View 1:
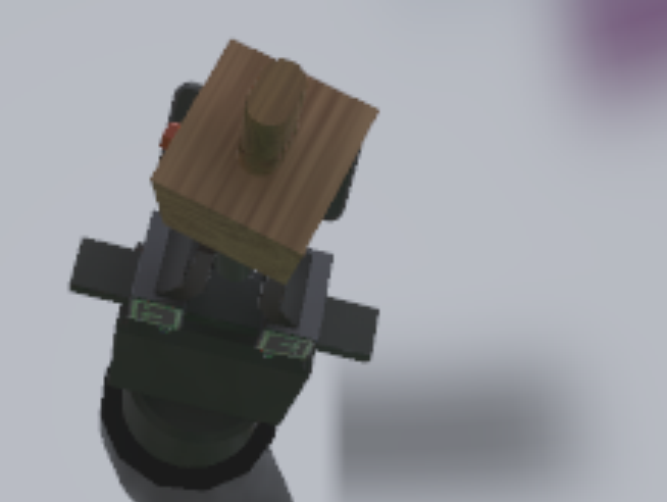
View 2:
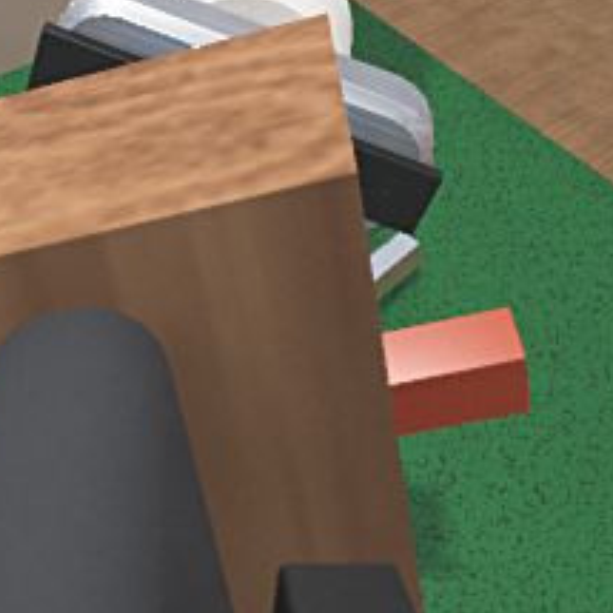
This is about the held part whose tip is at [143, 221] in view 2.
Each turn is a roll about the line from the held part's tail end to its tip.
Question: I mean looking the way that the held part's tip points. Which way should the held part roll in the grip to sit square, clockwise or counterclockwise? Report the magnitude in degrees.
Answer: 15° clockwise
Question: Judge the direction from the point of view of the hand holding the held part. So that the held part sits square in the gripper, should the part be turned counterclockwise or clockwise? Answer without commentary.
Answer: Clockwise
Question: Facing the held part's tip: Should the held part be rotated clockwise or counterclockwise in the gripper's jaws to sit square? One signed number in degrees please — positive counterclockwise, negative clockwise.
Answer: 15
